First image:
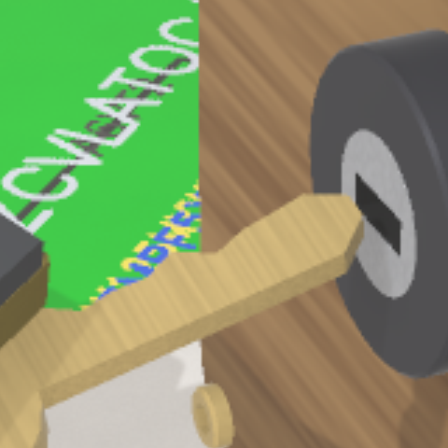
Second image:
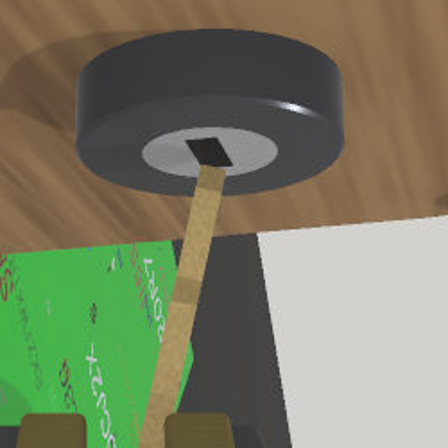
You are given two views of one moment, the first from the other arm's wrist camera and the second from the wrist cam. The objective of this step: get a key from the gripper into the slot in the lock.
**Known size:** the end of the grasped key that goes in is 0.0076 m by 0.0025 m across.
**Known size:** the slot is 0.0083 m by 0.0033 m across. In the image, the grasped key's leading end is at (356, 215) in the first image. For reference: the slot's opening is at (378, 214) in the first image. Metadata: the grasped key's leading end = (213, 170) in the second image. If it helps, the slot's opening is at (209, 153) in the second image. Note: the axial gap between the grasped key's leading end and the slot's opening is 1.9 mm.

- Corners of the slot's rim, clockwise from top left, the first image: (356, 171), (402, 221), (400, 257), (355, 207)
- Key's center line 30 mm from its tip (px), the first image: (12, 369)
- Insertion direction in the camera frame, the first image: [0.93, -0.21, 0.30]
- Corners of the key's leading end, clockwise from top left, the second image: (201, 164), (226, 169), (225, 176), (200, 170)
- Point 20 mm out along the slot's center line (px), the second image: (213, 347)
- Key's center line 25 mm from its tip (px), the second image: (159, 414)
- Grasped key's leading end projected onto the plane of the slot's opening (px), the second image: (212, 152)
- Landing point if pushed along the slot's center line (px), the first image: (378, 210)

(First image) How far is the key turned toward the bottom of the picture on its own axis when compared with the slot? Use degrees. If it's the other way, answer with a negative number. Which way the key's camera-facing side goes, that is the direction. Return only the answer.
+15.7

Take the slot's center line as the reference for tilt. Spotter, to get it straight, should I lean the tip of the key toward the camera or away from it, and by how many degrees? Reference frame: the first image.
Away from the camera, 7.2°

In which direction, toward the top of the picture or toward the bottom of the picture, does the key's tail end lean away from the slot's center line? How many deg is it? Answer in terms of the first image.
Down, 11.3°

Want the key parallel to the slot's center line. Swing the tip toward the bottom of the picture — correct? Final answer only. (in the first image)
Yes

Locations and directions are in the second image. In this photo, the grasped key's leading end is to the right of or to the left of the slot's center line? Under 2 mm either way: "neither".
neither
